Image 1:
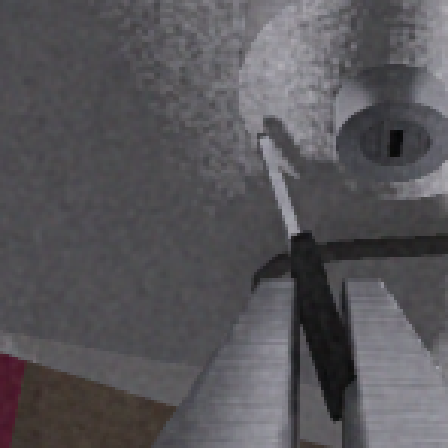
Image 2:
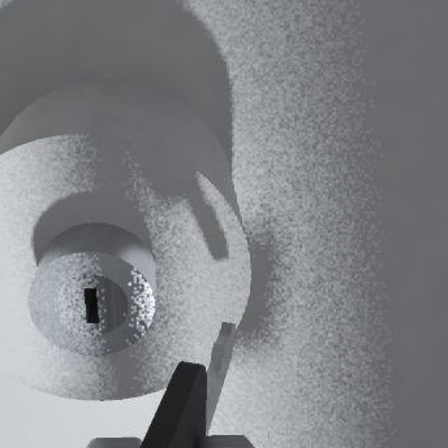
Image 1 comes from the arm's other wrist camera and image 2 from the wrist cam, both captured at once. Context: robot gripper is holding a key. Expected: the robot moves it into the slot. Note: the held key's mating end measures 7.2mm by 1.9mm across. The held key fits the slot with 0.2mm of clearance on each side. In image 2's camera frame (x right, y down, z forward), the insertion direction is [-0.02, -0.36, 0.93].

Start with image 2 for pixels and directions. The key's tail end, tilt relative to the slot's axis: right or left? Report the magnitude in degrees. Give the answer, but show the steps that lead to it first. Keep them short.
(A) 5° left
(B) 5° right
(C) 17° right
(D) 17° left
Tip at (230, 328)
20 mm back along its center line: (205, 402)
If it were straight, that would be at (243, 420)
The difference has a component of 39.1 px left
At about 6.85 px/mm, that's 39.1 / 6.85 = 5.7 mm
Its tail end leans asin(5.7 / 20) = 17° that way, so its tip points right
Final answer: D

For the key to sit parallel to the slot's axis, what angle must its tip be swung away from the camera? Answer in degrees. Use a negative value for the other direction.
-7

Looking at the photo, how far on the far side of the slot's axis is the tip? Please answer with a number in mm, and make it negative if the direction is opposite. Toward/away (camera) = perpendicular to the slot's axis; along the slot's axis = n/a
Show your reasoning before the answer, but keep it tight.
Image 2: tip at (230, 328), slot at (91, 305)
Image 1: tip at (261, 136), slot at (395, 143)
Let g be the gap along the axis, d the offset away from image 2's camera, and s the offset to the right in image 2
s ≈ 24.9 mm
In image 2 it looks -0.2 mm out along the axis: 0.62 g + 0.77 d - 0.15 s = -0.2
In image 1 it looks -3.5 mm out along the axis: 0.74 g - 0.66 d - 0.12 s = -3.5
Solving: g = 2.0 mm, d = 3.0 mm
Final answer: +3.0
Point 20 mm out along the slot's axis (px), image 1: (402, 230)
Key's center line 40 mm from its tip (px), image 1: (323, 337)
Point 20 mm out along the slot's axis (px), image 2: (73, 392)
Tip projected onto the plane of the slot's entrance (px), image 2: (229, 321)
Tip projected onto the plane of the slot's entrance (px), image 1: (261, 129)

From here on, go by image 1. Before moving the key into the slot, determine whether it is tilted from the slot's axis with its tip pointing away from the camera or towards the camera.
Towards

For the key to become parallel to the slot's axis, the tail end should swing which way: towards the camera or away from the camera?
Towards

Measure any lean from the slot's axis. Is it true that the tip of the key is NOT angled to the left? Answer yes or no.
no

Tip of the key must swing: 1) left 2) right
2
